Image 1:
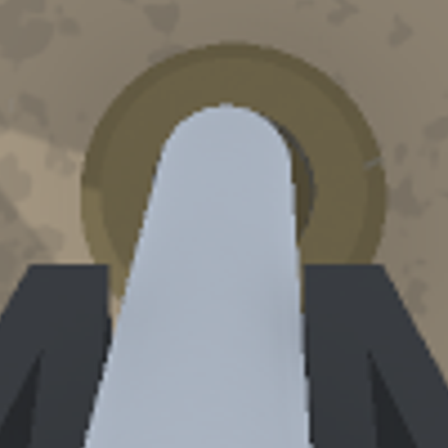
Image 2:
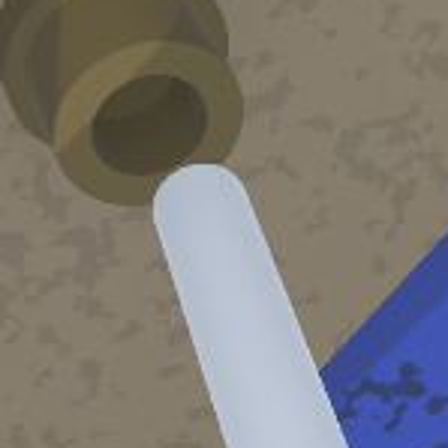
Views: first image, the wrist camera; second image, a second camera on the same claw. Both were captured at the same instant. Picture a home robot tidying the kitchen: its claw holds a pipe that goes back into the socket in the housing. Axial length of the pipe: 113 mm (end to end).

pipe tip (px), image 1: [225, 171]
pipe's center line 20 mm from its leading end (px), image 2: [242, 324]
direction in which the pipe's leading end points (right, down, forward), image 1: [0.01, -0.08, 1.00]
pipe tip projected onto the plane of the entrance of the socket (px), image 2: [159, 126]
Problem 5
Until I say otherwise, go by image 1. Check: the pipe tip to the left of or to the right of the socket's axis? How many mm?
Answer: 0.5 mm left
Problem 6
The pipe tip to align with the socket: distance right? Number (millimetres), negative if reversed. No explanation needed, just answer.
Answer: 0.5
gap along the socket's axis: 12.9 mm
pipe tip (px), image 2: [199, 205]
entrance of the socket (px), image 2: [150, 126]
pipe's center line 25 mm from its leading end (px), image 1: [219, 230]
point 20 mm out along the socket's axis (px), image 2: [213, 252]
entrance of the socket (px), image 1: [233, 190]
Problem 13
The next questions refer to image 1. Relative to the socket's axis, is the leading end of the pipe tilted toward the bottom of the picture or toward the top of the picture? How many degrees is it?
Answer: 10° up
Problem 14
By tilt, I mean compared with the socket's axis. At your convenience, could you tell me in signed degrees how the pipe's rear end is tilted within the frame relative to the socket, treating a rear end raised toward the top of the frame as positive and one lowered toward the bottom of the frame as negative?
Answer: -10°
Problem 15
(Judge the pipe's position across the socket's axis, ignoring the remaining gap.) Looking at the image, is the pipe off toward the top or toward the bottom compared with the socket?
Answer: It's off toward the top of the image.
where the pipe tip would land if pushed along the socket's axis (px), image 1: [225, 179]
